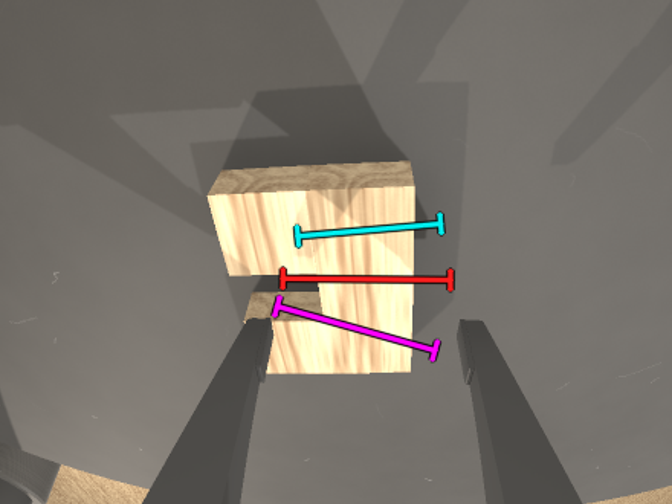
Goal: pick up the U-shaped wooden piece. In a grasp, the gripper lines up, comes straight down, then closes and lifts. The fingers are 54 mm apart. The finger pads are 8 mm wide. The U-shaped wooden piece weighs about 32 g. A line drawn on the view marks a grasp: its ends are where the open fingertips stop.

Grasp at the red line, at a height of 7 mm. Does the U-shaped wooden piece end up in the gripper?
Yes.
